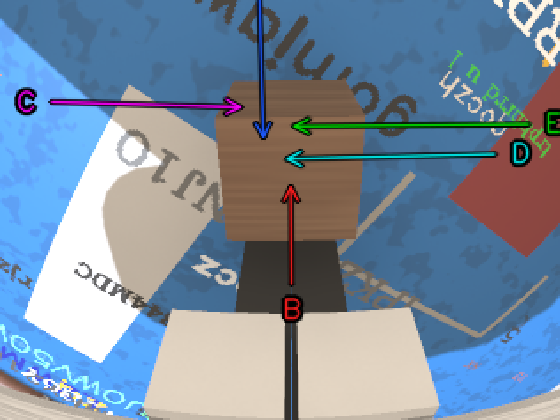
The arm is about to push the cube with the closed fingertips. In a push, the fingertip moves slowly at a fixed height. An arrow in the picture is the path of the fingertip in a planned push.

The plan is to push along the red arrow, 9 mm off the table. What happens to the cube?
It slides along with almost no turn.
